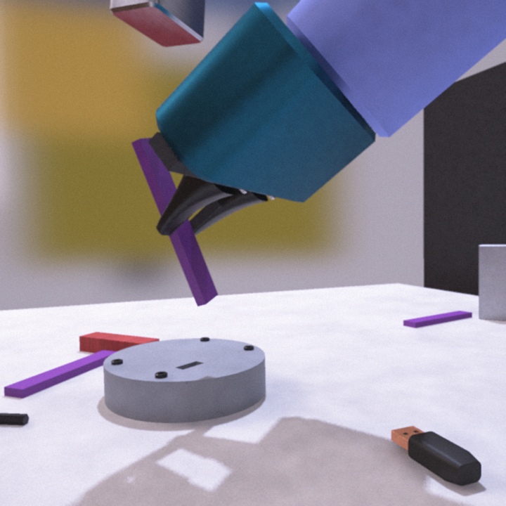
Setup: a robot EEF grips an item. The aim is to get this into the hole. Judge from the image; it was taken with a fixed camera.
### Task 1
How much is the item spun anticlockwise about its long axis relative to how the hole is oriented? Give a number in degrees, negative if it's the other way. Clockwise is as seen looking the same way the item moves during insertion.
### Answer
17
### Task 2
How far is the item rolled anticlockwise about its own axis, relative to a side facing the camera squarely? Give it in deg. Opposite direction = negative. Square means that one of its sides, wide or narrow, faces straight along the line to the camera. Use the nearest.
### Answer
-33
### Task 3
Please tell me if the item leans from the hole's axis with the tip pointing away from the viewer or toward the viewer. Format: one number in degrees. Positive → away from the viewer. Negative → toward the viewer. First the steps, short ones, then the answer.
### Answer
If it were straight, the item would be seen about 82° from end-on
It's seen about 79° from end-on
Its top leans 82 - 79 = 3° toward the viewer, so its tip points away from the viewer
=> 3
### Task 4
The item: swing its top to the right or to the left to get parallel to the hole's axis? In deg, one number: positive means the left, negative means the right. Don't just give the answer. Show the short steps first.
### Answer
Tip at [208, 300]
50 mm back along its center line: [172, 211]
If it were straight, that would be at [205, 205]
The difference has a component of 33.5 px to the left
At about 1.96 px/mm, that's 33.5 / 1.96 = 17.1 mm
Its top leans asin(17.1 / 50) = 20° that way, so its tip points to the right
=> -20
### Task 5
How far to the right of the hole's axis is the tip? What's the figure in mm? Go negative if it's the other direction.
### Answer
10.6
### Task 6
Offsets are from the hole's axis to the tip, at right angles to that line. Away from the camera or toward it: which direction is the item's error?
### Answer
Toward the camera.
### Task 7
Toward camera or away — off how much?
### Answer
11.5 mm toward the camera.
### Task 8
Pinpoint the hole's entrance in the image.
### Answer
[189, 365]
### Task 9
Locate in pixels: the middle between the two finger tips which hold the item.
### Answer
[175, 232]
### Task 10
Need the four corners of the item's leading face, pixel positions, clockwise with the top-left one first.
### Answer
[197, 306], [210, 296], [218, 294], [206, 304]
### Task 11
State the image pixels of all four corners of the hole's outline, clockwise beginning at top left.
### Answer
[174, 367], [196, 361], [204, 363], [182, 369]
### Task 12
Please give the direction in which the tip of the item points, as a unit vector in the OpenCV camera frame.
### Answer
[0.35, 0.93, 0.13]
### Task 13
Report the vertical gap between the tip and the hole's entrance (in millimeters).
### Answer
37.2
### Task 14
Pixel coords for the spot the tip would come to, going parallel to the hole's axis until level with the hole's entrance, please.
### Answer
[209, 370]
